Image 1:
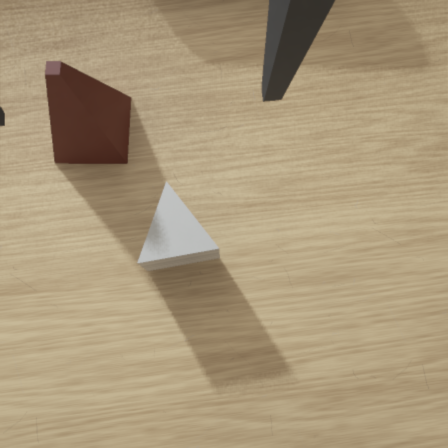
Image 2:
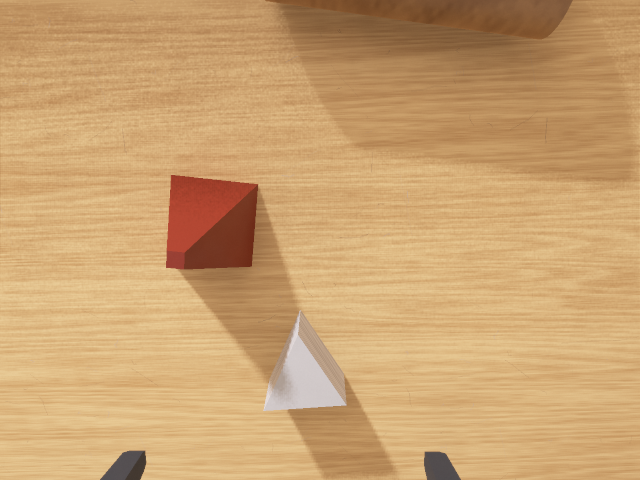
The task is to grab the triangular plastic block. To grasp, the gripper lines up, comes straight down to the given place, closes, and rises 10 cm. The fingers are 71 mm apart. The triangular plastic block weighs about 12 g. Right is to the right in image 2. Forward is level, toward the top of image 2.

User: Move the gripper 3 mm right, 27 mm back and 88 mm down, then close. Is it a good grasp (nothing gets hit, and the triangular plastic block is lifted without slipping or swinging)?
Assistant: Yes.
